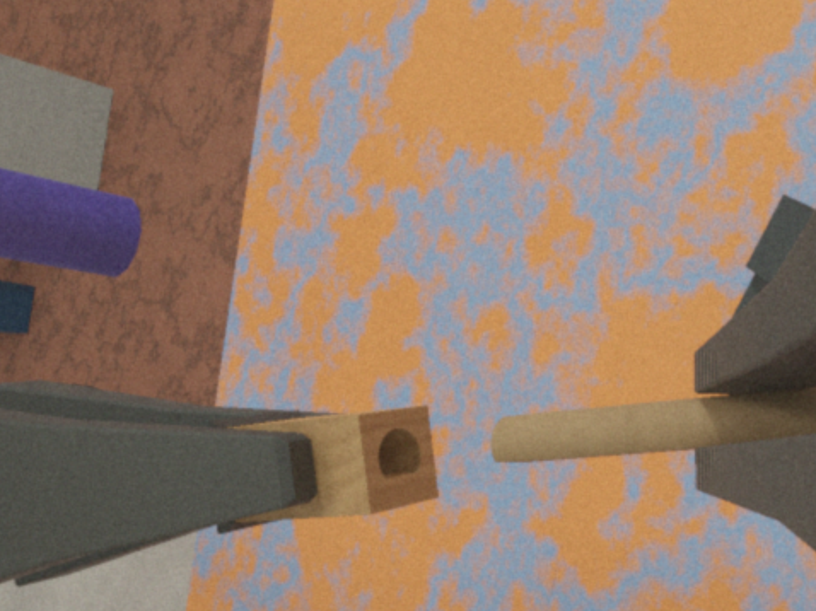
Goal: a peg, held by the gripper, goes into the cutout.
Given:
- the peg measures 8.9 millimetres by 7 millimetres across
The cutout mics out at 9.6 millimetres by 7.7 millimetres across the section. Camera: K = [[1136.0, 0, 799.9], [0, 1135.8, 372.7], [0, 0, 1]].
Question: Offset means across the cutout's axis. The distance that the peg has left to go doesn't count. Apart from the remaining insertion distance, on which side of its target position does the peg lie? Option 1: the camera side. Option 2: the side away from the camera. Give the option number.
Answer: 1
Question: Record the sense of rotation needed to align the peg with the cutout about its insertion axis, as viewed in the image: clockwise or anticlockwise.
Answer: anticlockwise
